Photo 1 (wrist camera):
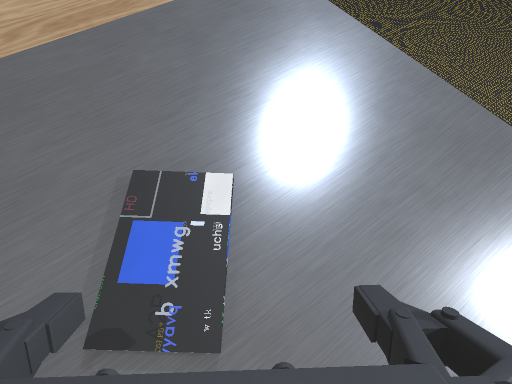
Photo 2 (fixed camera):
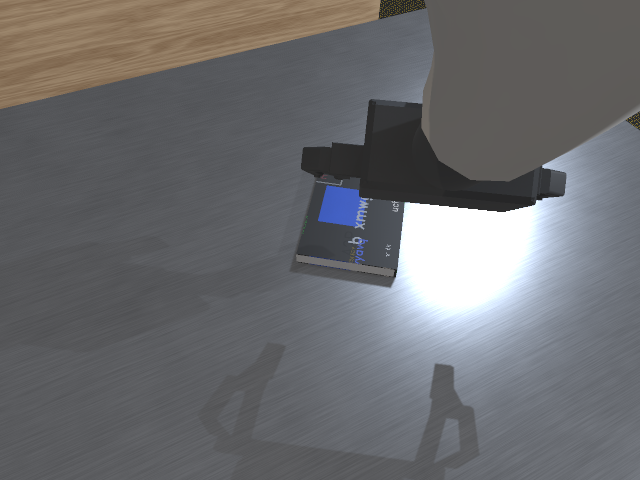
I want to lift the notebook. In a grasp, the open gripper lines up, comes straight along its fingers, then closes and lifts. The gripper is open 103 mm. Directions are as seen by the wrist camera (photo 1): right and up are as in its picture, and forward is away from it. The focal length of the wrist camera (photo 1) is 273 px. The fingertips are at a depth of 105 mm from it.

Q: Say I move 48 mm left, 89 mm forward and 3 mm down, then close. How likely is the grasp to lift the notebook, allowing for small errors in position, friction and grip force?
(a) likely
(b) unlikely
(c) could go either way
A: a

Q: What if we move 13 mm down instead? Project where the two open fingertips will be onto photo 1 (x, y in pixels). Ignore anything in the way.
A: (84, 338) and (352, 330)

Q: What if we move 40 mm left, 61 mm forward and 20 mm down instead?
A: (81, 297) and (252, 293)

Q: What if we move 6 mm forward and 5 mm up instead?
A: (92, 287) and (348, 281)

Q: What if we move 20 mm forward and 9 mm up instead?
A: (112, 266) and (337, 261)

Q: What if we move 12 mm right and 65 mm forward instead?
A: (170, 261) and (335, 258)

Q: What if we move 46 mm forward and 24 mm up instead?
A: (137, 227) and (323, 224)

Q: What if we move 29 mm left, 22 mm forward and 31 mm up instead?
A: (52, 218) and (276, 214)
